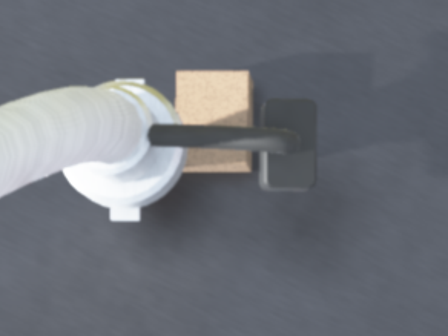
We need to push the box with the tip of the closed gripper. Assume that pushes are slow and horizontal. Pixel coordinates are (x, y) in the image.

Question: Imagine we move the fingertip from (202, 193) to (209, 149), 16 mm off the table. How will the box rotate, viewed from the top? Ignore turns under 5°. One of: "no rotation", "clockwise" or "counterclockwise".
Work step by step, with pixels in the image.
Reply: In the image, it goes mostly up.
The center of mass is at (214, 122).
The push's line passes through the center of mass.
Pushing up, through the center of mass, slides it with almost no turn.
Answer: no rotation
